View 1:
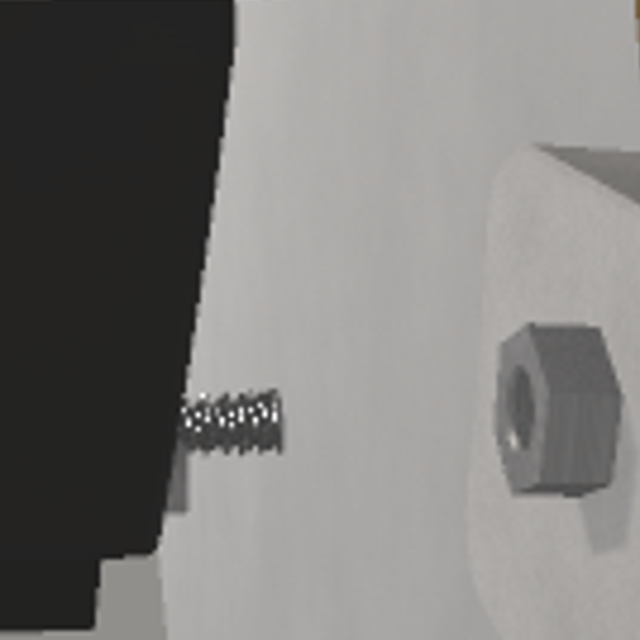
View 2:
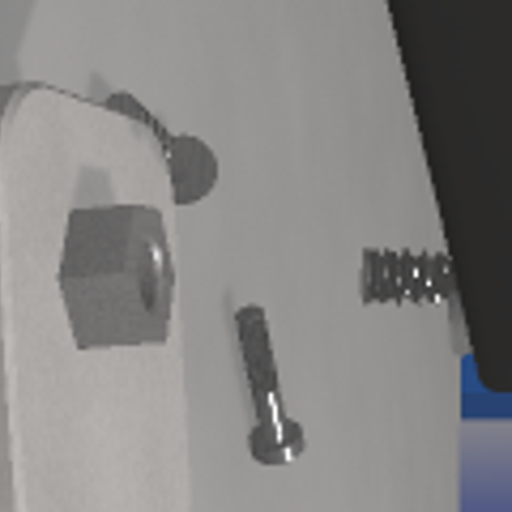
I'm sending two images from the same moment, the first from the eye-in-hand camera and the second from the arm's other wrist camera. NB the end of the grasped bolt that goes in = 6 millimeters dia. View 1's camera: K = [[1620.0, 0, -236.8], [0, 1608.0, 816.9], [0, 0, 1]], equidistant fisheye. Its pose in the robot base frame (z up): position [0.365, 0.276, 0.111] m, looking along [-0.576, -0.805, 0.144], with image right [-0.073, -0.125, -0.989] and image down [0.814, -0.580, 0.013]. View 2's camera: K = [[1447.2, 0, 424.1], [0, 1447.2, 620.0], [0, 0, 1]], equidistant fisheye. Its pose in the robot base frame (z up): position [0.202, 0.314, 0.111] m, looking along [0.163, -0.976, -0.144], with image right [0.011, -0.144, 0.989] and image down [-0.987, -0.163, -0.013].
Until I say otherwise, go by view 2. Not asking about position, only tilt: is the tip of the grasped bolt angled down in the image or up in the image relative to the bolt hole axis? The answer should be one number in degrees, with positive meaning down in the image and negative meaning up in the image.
-4.4
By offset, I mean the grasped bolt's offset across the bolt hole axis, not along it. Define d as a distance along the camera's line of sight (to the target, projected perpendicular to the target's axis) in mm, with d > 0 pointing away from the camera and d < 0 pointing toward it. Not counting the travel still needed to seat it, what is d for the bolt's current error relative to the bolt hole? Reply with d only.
1.7
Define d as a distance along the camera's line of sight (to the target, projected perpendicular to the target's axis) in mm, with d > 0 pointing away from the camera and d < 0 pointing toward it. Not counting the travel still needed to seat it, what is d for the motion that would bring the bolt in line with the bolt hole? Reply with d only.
-1.7
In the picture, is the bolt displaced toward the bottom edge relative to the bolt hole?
Yes
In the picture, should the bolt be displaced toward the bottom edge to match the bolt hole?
No
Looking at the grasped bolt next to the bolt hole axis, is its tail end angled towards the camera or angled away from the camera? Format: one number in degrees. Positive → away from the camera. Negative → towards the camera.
+5.7
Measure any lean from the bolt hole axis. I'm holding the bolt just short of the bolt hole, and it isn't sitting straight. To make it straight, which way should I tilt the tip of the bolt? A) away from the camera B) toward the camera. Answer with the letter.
A
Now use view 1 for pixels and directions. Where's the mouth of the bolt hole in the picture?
x=519, y=410
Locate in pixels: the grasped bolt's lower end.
x=281, y=421
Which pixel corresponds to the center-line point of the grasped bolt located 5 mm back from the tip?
x=224, y=425
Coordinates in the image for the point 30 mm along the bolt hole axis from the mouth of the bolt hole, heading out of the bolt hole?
x=183, y=406
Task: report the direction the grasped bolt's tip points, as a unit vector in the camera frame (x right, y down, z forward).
[0.96, -0.06, -0.26]
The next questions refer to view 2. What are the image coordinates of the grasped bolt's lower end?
x=363, y=275
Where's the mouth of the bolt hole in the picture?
x=150, y=274
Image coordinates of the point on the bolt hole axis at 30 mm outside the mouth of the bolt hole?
x=449, y=256
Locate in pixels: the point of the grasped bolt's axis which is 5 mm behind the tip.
x=414, y=277
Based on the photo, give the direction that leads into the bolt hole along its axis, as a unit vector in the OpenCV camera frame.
[-0.99, 0.01, 0.14]
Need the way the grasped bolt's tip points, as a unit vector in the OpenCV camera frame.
[-1.00, -0.04, 0.03]
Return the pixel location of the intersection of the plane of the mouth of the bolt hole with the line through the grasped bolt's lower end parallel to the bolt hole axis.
x=157, y=289
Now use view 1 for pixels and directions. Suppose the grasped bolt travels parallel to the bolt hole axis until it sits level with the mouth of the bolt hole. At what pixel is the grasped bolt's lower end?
x=512, y=424
